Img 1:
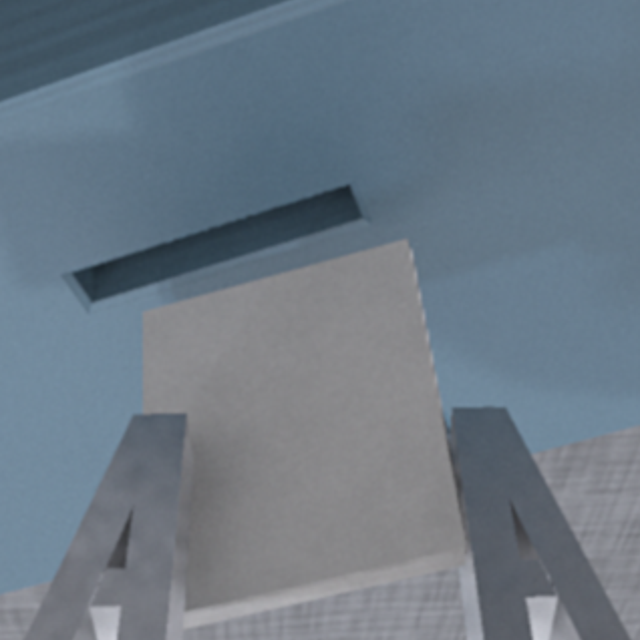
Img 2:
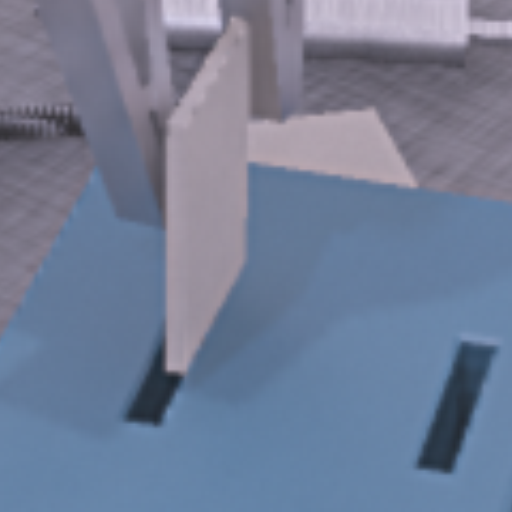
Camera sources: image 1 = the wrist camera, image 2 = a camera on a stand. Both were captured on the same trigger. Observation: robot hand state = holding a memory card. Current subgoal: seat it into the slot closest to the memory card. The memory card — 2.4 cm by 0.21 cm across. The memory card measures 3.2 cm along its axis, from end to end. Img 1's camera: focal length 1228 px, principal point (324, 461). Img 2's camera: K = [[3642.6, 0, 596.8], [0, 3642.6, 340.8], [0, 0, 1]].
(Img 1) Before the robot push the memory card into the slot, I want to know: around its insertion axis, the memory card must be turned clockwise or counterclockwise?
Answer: Counterclockwise

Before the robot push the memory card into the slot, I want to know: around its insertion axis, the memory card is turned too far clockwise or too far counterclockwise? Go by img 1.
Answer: Too far clockwise

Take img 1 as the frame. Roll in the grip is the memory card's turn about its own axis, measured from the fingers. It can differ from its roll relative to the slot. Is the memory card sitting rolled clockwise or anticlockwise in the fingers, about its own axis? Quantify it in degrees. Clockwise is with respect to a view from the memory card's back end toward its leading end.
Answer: anticlockwise, 15.5°

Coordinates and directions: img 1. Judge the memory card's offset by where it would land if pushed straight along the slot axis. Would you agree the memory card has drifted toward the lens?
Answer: No

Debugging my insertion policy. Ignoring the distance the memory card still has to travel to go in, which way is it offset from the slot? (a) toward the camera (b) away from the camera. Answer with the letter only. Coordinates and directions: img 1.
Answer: b

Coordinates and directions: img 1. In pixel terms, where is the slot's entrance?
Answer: (216, 250)

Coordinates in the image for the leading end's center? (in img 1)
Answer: (276, 282)

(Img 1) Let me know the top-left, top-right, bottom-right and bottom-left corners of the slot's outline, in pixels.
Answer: (70, 277), (350, 189), (364, 223), (91, 308)

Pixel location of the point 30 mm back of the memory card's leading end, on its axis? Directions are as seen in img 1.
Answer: (302, 571)

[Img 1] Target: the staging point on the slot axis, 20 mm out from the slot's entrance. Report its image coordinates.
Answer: (225, 426)

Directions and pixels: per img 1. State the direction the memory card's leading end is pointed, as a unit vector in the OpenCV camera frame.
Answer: [-0.09, -0.79, 0.61]

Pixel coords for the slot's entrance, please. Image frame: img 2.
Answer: (172, 355)

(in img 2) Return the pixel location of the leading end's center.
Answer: (206, 315)

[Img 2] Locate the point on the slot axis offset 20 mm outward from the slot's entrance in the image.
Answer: (174, 204)

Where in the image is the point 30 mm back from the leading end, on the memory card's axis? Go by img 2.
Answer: (209, 85)

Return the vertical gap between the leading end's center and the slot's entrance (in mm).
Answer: 3.1 mm

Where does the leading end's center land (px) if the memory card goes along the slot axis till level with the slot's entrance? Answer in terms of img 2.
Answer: (206, 338)

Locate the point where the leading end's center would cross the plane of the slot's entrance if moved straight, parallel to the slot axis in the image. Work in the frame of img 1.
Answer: (274, 258)
